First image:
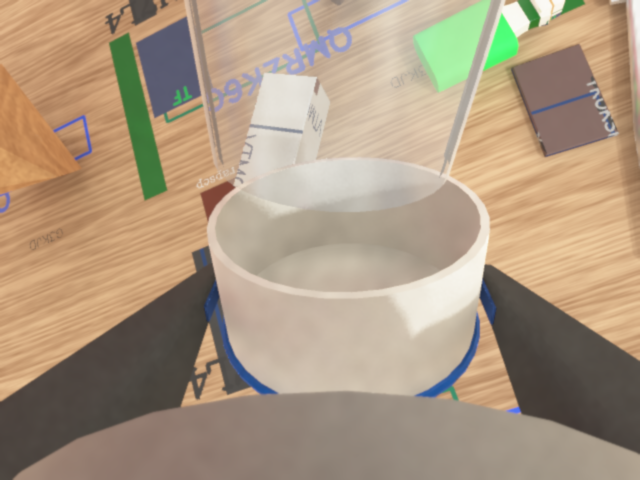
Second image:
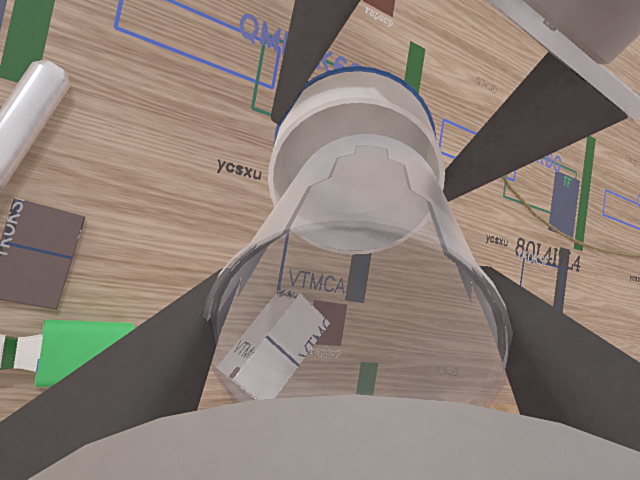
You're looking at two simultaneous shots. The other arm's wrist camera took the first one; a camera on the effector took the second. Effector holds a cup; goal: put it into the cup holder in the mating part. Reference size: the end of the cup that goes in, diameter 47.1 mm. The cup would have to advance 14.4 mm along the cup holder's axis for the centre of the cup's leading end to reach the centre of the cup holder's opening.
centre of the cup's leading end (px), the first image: (331, 153)
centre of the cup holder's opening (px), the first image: (345, 211)
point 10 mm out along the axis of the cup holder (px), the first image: (344, 169)
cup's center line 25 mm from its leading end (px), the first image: (340, 18)
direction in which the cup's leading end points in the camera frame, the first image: [-0.05, 0.83, 0.55]
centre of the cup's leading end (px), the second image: (365, 205)
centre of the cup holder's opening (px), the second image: (355, 184)
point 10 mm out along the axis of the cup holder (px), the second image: (355, 198)
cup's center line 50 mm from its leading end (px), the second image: (356, 301)
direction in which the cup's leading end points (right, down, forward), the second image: [0.12, -0.51, 0.85]
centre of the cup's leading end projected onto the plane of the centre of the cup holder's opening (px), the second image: (364, 183)
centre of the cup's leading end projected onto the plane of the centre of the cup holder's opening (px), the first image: (334, 215)
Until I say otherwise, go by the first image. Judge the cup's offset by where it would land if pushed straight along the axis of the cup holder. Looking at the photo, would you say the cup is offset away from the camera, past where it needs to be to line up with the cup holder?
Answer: No
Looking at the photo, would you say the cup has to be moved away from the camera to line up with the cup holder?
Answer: Yes
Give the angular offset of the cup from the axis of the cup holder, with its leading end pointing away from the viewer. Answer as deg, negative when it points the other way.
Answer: +1
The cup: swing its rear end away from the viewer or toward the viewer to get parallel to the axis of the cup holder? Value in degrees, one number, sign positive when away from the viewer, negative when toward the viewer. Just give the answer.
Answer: +1
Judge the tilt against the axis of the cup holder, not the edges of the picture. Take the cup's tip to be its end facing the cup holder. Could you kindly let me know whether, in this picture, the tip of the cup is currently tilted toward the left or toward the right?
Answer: The tip is tilted toward the left.
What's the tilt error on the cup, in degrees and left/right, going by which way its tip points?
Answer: 6° left
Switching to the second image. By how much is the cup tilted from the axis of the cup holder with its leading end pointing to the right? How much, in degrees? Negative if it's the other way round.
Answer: +4
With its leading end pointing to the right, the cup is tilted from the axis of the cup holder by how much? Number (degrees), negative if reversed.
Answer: +4
